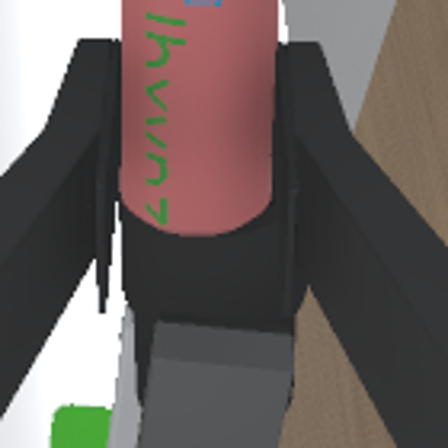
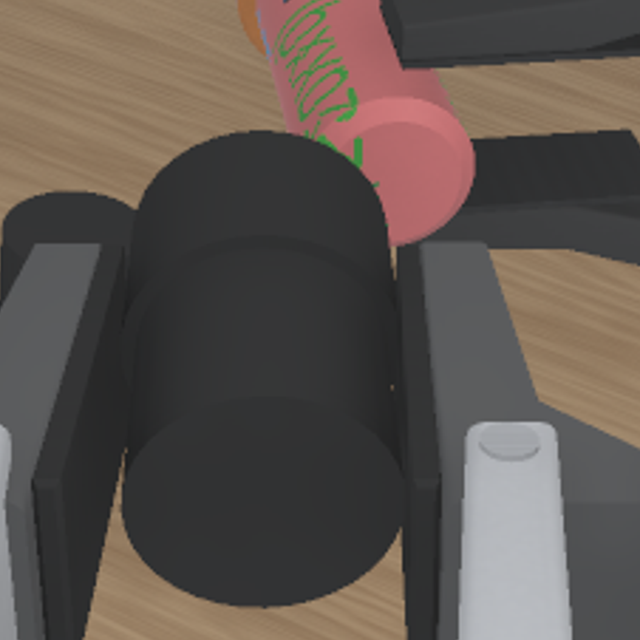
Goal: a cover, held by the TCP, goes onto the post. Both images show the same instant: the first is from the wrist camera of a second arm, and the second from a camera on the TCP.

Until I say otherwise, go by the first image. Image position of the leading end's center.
[214, 175]

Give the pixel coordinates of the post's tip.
[195, 203]

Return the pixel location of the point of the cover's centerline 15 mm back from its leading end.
[214, 258]

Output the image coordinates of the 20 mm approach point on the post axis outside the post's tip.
[193, 329]

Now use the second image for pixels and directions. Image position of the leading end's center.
[260, 238]

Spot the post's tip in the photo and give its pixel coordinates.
[393, 183]

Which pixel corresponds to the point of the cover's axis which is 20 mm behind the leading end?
[261, 356]

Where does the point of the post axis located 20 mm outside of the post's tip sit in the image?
[430, 286]

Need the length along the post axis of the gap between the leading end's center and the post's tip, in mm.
4.8

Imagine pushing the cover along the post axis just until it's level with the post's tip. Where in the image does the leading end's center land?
[255, 214]

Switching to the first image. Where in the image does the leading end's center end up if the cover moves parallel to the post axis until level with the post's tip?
[215, 145]

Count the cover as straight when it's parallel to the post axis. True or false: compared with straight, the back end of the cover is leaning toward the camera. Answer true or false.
false

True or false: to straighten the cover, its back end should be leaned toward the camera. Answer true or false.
true

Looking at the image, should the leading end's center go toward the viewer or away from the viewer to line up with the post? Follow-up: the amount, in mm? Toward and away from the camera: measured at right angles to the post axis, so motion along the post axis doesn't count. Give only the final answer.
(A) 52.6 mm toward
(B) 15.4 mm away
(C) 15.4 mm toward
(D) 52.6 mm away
C

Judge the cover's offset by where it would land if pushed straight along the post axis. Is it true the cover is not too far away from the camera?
No
